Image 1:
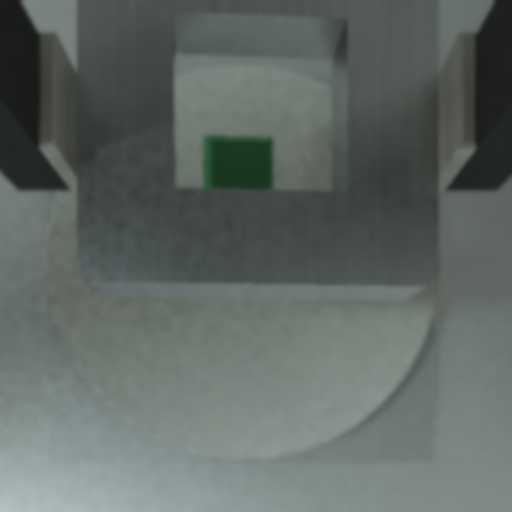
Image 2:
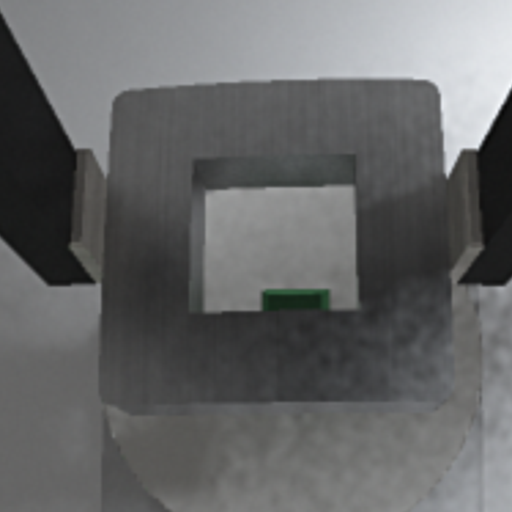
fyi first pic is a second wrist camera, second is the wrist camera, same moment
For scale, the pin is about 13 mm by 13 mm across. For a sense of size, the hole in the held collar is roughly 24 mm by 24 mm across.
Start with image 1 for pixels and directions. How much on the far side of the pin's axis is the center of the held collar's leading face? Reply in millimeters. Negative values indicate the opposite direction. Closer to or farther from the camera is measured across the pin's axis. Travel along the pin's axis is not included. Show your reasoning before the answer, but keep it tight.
Image 1: leading end at [254, 135], pin at [238, 168]
Image 2: leading end at [279, 256], pin at [295, 320]
Let g be the gap along the axis, d the offset away from image 1's camera, and s the offset to the right in image 1
s ≈ 1.6 mm
In image 1 it looks 5.1 mm out along the axis: 0.32 g + 0.95 d - 0.02 s = 5.1
In image 2 it looks 10.3 mm out along the axis: 0.24 g - 0.9 d + 0.36 s = 10.3
Solving: g = 26.9 mm, d = -3.6 mm
Final answer: -3.6
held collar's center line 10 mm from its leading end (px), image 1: [259, 109]
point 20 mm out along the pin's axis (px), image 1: [245, 127]
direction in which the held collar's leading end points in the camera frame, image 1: [-0.07, 0.00, 1.00]
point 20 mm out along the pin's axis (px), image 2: [288, 291]
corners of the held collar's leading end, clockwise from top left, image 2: [131, 126], [431, 116], [443, 413], [120, 416]
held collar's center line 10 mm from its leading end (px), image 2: [274, 235]
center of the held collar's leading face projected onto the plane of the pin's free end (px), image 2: [289, 300]
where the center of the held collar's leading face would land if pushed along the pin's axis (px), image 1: [244, 188]
